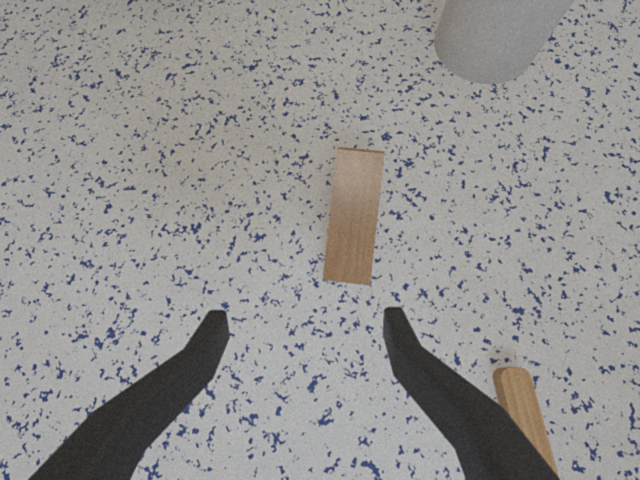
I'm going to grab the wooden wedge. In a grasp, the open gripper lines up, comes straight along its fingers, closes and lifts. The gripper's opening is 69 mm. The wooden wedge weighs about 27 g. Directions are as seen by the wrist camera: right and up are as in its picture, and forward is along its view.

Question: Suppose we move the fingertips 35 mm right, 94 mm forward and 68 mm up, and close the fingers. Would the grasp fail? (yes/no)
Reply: no
